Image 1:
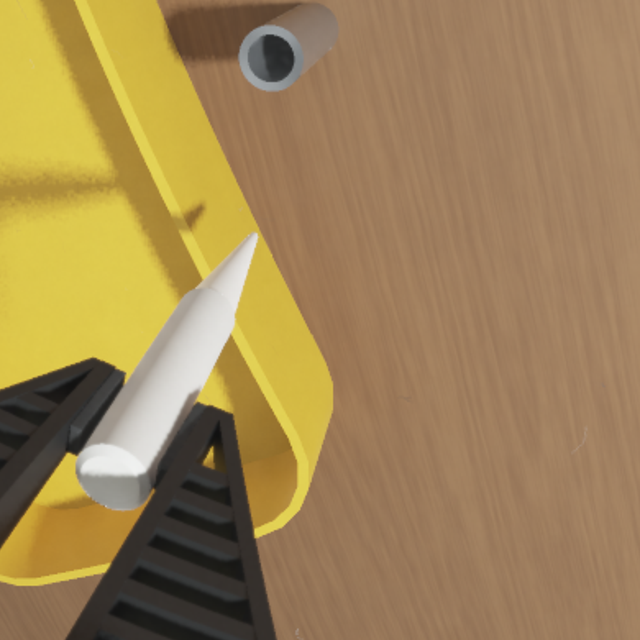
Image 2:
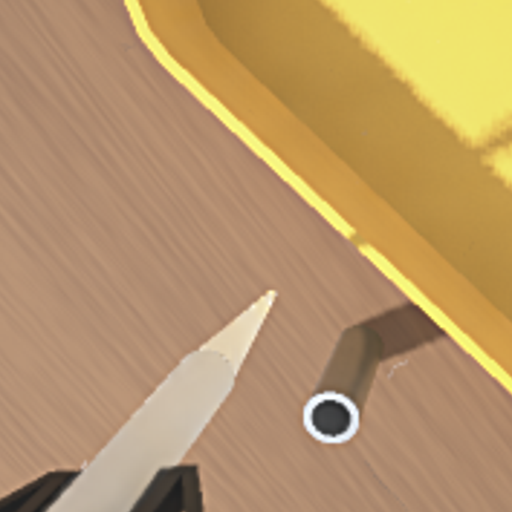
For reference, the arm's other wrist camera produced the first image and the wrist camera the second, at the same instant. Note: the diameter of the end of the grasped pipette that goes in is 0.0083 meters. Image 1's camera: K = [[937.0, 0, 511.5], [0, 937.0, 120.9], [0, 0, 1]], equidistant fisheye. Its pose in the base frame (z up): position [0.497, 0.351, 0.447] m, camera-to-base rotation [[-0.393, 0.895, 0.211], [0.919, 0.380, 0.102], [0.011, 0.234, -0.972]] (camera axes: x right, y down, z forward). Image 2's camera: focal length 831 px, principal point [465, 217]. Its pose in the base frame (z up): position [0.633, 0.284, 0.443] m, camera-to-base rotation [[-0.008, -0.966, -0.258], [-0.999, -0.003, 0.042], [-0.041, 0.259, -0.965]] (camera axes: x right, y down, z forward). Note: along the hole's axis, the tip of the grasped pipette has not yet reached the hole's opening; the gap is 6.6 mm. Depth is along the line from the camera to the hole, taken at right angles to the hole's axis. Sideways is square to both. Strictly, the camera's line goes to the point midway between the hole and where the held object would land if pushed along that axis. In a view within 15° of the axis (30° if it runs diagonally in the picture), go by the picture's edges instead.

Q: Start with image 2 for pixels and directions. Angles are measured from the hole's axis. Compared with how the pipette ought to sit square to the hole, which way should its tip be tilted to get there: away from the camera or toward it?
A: Away from the camera

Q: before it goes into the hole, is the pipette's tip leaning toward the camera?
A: yes

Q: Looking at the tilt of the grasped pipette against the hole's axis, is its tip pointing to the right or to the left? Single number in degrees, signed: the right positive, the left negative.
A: 1.0

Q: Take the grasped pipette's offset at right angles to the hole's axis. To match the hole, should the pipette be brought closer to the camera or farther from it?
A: Farther

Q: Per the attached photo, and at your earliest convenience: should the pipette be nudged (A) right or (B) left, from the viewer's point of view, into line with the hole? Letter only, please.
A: A

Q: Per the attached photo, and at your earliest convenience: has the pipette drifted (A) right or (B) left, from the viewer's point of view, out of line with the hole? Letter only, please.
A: B
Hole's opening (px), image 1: [270, 58]
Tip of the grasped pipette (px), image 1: [253, 236]
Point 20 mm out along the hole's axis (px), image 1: [243, 78]
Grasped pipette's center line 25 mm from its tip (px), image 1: [223, 286]
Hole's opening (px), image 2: [331, 418]
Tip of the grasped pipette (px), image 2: [272, 293]
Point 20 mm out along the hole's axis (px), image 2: [311, 466]
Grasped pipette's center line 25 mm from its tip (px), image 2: [231, 345]
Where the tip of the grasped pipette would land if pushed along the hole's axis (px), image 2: [280, 283]
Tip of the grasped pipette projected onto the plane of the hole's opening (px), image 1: [261, 224]
